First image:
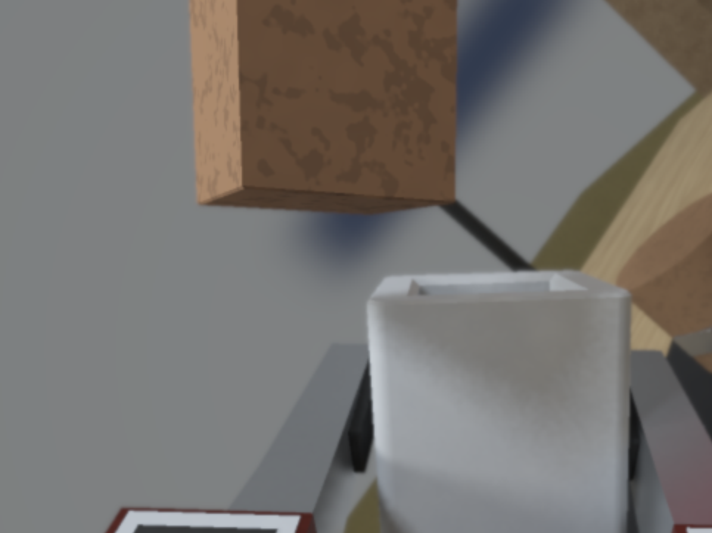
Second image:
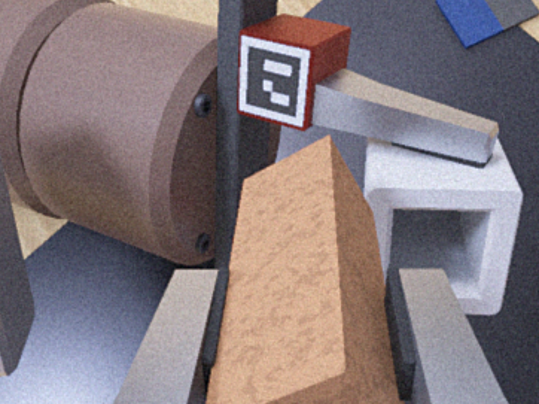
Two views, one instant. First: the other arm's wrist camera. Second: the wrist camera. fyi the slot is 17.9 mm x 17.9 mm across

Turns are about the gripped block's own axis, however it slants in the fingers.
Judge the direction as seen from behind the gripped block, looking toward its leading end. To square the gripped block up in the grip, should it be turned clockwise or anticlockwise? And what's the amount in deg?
29° clockwise

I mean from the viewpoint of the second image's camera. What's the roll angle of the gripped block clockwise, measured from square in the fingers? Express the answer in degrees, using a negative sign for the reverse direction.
-29

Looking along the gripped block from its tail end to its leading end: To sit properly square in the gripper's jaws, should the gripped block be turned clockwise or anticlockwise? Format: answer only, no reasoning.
Clockwise
